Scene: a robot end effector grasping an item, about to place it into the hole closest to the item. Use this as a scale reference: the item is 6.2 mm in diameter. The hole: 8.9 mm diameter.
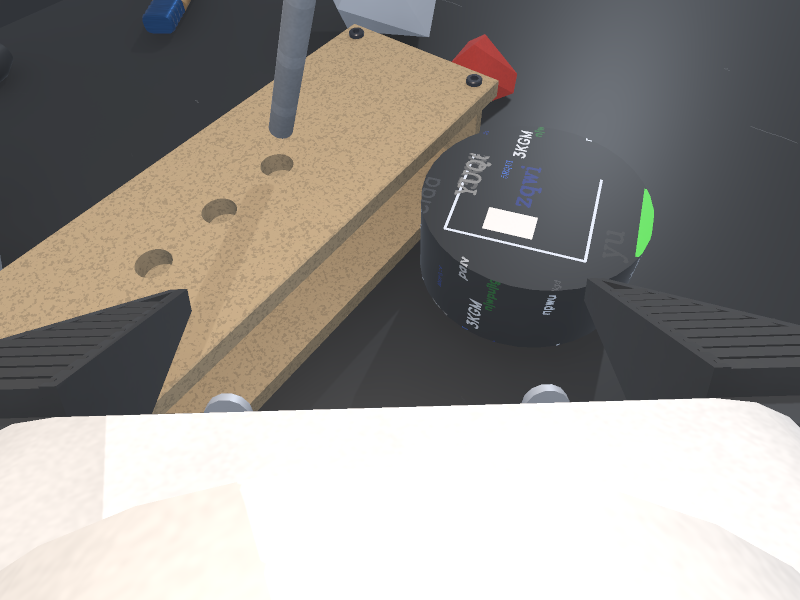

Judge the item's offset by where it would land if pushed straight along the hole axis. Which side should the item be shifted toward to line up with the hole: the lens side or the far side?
the lens side

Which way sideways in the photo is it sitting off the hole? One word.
right

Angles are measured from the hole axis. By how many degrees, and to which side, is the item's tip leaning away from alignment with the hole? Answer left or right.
13 degrees, left

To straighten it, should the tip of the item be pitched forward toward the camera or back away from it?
The tip should be pitched forward toward the camera.
